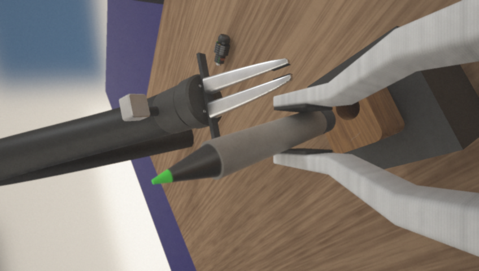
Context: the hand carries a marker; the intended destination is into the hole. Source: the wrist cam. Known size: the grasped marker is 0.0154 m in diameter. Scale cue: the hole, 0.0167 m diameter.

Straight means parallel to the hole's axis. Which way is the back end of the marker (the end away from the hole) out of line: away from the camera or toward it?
Toward it
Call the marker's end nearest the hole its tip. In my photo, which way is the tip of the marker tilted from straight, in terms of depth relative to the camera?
Away from the camera
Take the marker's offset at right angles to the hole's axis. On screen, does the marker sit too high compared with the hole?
No
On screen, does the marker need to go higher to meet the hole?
Yes
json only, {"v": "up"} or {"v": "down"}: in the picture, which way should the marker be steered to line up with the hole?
{"v": "up"}
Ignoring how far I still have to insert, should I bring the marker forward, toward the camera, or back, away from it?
I should bring it back.
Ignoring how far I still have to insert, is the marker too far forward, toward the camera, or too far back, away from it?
It's too far forward.
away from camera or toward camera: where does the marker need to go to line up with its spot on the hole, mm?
away from camera, 2 mm
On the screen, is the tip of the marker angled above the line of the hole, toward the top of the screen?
Yes
